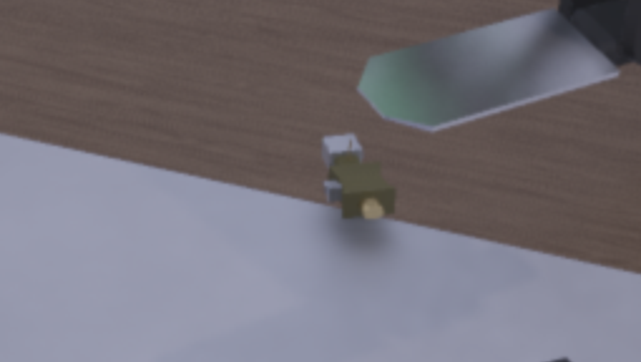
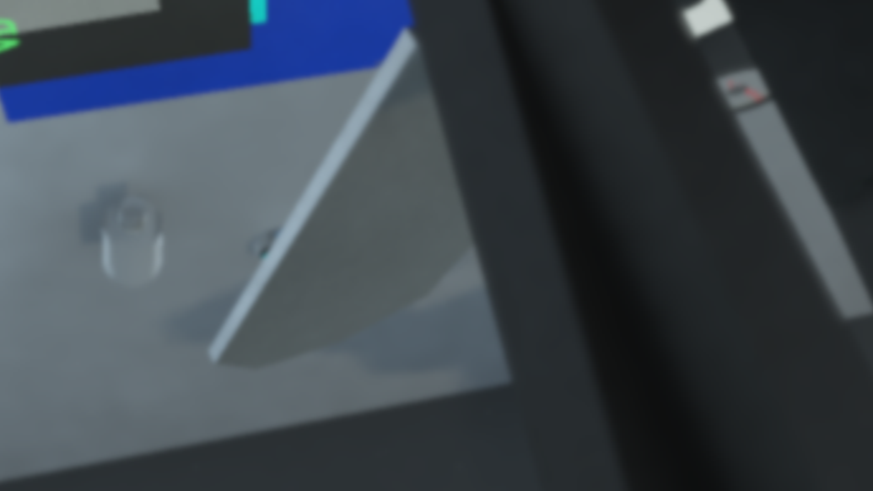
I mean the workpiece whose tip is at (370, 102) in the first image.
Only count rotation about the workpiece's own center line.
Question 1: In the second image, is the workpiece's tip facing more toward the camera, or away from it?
Away

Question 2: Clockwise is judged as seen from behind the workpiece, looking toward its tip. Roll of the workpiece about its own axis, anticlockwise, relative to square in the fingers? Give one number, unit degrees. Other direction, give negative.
15.6

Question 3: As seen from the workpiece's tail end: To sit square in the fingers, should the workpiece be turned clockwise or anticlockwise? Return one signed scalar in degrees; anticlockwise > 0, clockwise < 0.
-15.6

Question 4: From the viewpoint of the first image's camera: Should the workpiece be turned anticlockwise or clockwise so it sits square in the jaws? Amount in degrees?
Anticlockwise, 15.6°

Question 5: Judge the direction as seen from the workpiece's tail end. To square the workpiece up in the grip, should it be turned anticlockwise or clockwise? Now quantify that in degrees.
Clockwise, 15.6°
